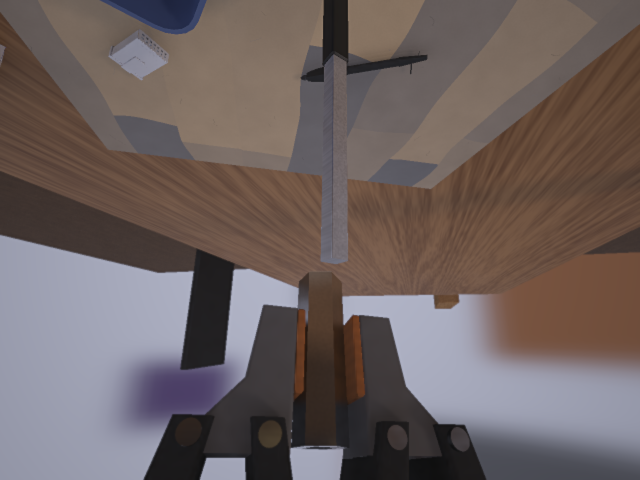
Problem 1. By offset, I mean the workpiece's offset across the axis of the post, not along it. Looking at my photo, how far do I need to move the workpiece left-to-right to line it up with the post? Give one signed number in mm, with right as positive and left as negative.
+4.3 mm
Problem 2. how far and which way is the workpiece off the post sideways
4.3 mm left
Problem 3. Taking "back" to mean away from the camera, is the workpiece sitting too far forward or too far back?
too far back
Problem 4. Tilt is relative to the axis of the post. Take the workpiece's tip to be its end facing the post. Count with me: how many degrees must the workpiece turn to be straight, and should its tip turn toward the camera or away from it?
21 degrees, toward the camera.
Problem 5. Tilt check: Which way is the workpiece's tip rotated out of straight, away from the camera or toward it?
The tip is rotated 21° away from the camera.
